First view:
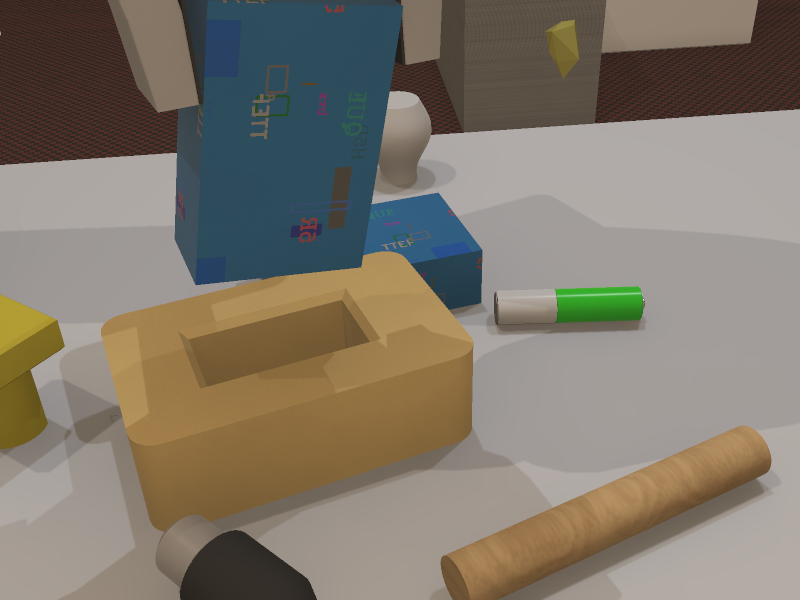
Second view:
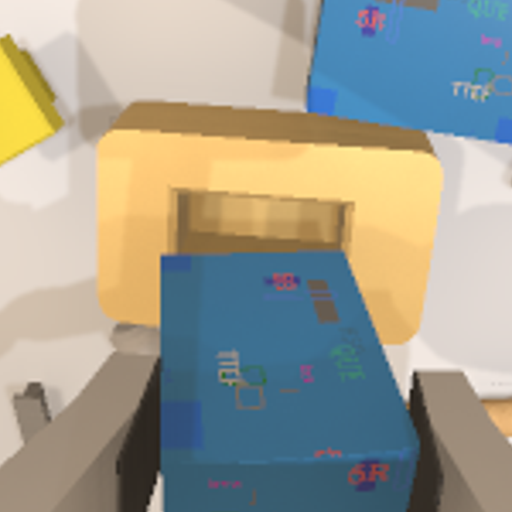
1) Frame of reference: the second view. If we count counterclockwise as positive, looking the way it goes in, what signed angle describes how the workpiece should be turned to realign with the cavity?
-2°
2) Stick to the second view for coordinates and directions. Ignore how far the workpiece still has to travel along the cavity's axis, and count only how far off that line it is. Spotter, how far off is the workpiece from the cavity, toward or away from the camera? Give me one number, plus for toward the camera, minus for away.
-0.7 mm
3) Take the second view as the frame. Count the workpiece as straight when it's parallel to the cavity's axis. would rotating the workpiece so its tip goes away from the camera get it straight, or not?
yes
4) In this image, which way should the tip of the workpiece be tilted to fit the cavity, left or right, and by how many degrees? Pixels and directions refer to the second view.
Right, 10 degrees
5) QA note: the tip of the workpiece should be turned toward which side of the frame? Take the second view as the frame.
Right
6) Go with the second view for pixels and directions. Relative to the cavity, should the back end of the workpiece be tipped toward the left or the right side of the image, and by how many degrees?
Toward the left side, 10 degrees
